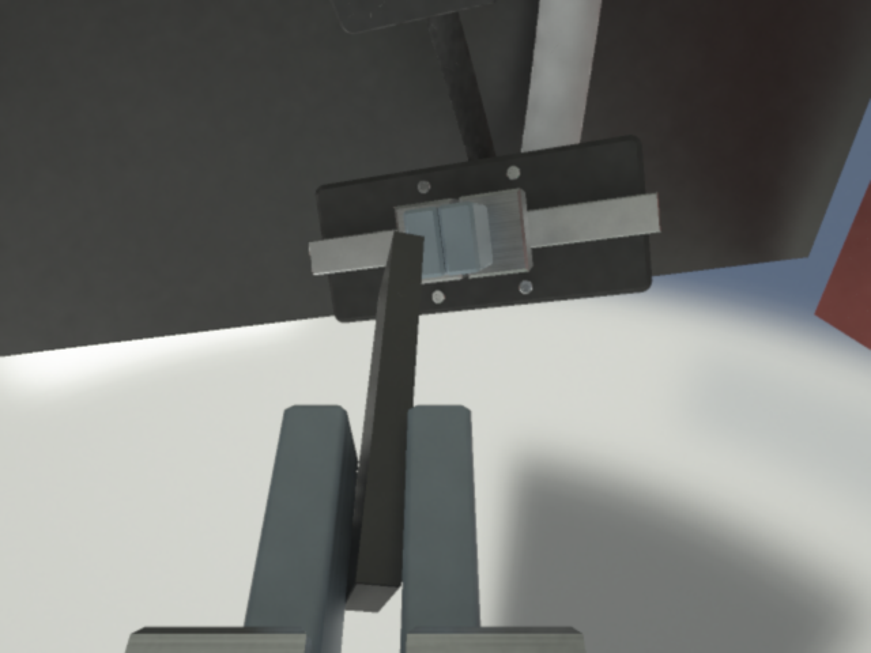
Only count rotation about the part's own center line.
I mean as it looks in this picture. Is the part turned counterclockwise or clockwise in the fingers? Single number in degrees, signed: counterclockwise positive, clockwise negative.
-13
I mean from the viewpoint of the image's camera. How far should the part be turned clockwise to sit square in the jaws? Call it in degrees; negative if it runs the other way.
-13
